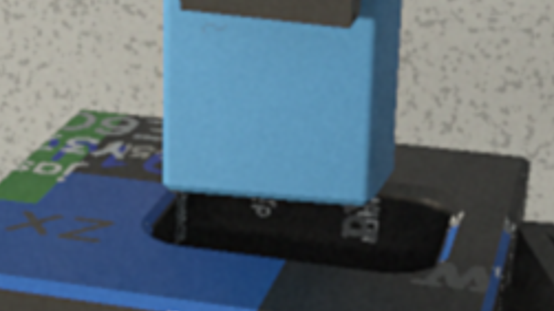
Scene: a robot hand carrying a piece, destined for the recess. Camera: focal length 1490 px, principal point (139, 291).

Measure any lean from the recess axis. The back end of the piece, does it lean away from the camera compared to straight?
Yes

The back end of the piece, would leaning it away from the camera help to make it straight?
No

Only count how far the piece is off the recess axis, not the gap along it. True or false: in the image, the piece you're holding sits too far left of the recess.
True
